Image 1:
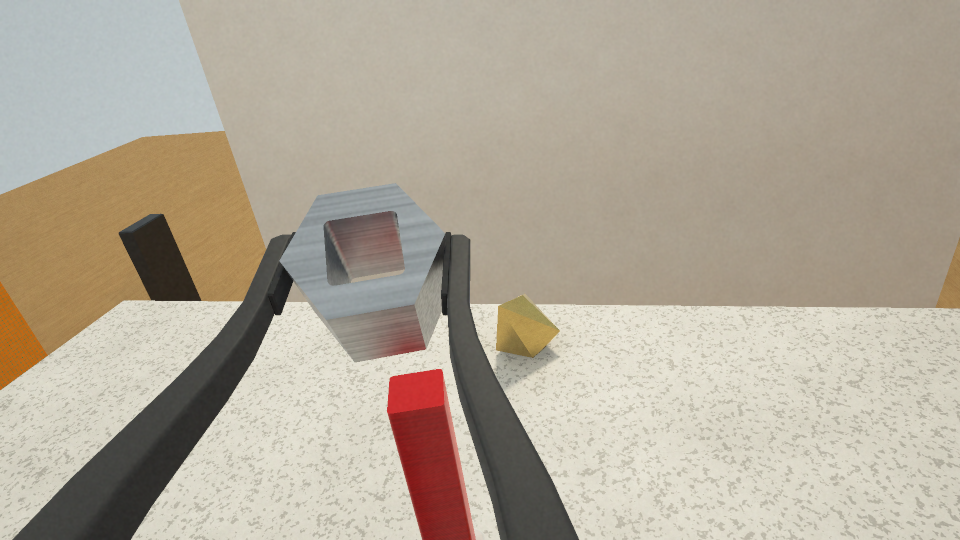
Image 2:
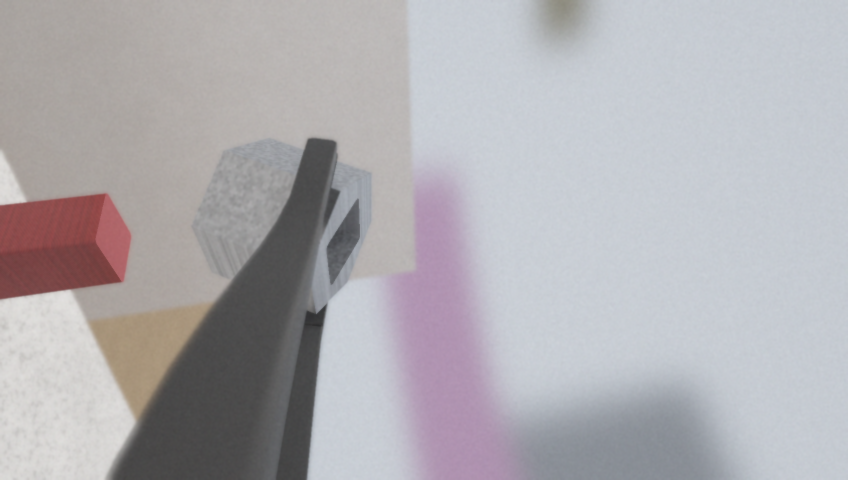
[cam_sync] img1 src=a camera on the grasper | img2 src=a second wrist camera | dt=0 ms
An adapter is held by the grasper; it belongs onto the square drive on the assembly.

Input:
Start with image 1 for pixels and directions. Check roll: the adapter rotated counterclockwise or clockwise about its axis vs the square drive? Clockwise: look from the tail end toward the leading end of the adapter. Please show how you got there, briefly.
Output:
Across its leading end, its midline runs from (319, 312) to (447, 289)
Matched to the square drive, that would run from (319, 308) to (447, 293)
So it's rolled about 3° counterclockwise
So: Counterclockwise

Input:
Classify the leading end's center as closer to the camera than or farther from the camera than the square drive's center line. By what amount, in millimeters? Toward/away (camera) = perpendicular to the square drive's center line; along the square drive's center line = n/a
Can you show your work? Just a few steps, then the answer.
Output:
Image 1: leading end at (384, 300), square drive at (415, 390)
Image 2: leading end at (239, 203), square drive at (115, 237)
Let g be the gap along the axis, d the offset away from image 1's camera, and s the offset to the right in image 1
s ≈ -2.2 mm
In image 1 it looks 19.6 mm out along the axis: 0.77 g + 0.64 d + 0.01 s = 19.6
In image 2 it looks -3.6 mm across the axis (down is positive): -0.83 d + 0.56 s = -3.6
Solving: g = 23.1 mm, d = 2.9 mm
So: Farther, 2.9 mm

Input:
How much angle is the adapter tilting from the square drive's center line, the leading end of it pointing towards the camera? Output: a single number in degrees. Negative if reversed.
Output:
-34

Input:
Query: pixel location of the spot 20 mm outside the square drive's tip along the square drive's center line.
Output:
(399, 318)

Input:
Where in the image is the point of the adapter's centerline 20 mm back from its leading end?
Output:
(366, 254)

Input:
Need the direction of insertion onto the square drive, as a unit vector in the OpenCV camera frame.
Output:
[0.12, 0.87, 0.49]

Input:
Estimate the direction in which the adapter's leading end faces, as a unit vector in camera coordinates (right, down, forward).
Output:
[0.00, 0.46, 0.89]

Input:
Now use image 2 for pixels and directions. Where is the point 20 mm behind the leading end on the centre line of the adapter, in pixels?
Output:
(331, 237)

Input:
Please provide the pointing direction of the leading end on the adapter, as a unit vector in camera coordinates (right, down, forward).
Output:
[-0.93, -0.33, 0.16]

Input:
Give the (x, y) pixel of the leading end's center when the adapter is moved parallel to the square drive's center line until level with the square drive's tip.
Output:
(111, 219)

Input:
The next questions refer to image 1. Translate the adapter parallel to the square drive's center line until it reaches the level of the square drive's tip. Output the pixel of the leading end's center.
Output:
(404, 384)

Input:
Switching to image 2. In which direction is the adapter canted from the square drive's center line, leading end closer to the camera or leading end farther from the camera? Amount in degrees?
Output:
Farther, 23°

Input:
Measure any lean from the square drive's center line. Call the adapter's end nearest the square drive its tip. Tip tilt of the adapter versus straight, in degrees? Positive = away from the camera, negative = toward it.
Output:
+23°
